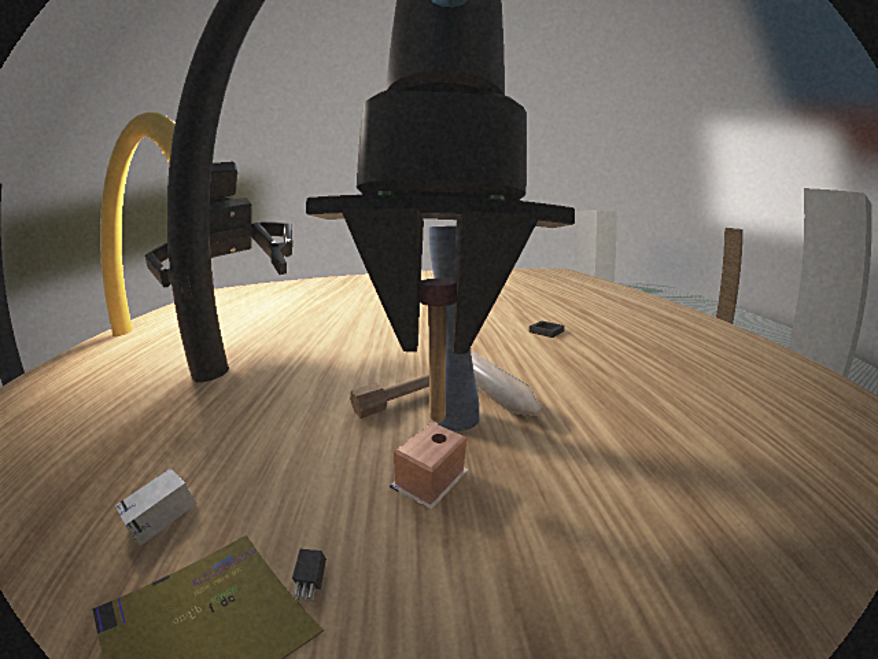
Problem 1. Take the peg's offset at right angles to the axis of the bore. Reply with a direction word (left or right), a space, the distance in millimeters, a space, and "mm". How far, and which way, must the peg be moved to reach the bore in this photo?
right 1 mm
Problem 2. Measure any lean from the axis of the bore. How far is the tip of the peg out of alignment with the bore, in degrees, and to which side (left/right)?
2 degrees, right
